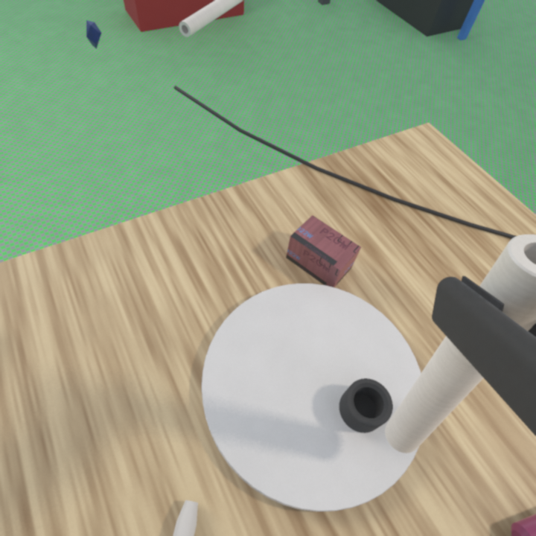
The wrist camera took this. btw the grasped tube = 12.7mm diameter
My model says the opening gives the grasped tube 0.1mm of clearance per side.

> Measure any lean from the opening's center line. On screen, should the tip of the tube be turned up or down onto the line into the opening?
up

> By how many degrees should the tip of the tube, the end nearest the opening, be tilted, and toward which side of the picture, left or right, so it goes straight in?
3.3° to the left

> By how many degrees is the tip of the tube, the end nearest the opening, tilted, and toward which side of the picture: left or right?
3.3° to the right

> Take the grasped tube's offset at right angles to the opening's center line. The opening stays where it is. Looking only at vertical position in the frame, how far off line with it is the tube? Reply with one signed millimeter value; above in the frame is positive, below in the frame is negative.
-15.1 mm

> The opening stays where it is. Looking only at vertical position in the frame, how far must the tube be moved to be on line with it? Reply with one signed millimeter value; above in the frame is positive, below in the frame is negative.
+15.1 mm

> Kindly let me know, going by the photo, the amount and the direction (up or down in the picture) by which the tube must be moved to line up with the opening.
Up, 15.1 mm

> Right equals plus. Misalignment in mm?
6.7 mm
